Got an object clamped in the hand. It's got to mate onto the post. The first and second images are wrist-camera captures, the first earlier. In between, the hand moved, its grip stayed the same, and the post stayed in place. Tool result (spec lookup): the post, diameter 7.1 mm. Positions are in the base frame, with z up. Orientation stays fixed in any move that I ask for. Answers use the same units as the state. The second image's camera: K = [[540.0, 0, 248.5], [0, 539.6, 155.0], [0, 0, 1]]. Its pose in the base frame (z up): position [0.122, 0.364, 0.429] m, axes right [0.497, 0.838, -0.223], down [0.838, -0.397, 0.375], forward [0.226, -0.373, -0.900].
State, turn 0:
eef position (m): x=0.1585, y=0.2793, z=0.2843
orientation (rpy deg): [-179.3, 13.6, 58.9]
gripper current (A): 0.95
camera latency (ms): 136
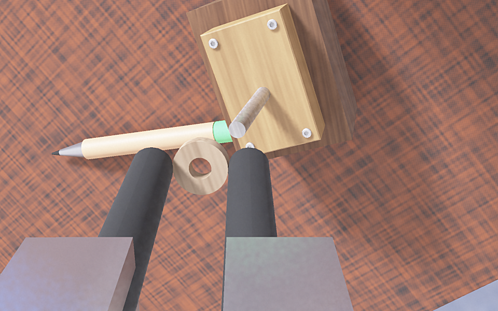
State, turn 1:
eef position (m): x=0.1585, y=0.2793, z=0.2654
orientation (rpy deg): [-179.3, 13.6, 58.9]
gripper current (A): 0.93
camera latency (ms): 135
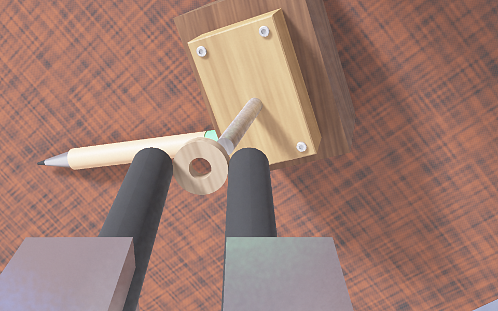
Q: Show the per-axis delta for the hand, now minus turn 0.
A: x=0.0000, y=0.0000, z=-0.0189

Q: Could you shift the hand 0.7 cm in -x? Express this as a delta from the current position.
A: x=-0.0070, y=0.0000, z=0.0000
